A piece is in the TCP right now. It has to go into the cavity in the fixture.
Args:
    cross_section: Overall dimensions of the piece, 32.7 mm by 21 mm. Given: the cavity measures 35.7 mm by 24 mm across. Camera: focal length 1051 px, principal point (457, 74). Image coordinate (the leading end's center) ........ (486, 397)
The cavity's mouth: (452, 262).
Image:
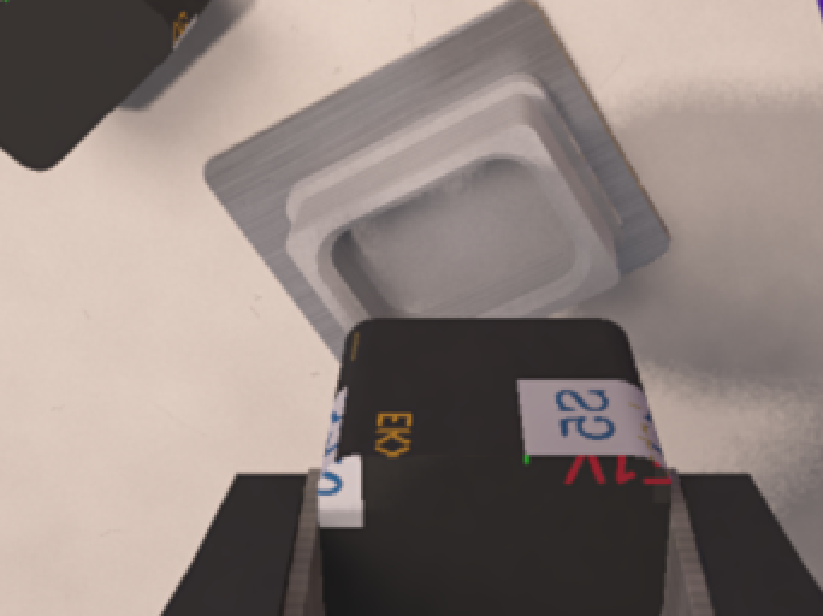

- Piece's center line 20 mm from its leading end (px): (492, 518)
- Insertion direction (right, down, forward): [0.03, -0.39, 0.92]
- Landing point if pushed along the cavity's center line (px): (487, 212)
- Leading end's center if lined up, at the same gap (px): (440, 456)
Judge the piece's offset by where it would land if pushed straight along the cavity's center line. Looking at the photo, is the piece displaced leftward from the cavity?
No
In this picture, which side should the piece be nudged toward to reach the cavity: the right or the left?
It should be nudged toward the left.
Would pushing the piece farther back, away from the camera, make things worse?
No
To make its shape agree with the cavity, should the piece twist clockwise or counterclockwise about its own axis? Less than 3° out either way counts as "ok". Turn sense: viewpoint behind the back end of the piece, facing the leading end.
Counterclockwise
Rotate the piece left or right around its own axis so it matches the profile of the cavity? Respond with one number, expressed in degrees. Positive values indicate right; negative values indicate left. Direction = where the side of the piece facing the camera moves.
-30
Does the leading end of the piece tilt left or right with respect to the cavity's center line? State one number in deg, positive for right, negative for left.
-2
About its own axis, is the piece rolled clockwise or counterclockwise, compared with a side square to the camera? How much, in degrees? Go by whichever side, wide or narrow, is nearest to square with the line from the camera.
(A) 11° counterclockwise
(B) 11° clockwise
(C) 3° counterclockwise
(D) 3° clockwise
D
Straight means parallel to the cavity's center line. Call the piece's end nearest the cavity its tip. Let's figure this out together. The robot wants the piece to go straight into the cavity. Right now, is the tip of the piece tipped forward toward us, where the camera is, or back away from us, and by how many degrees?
Back away from us, 6 degrees.
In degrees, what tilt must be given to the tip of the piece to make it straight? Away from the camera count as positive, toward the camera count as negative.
-6°
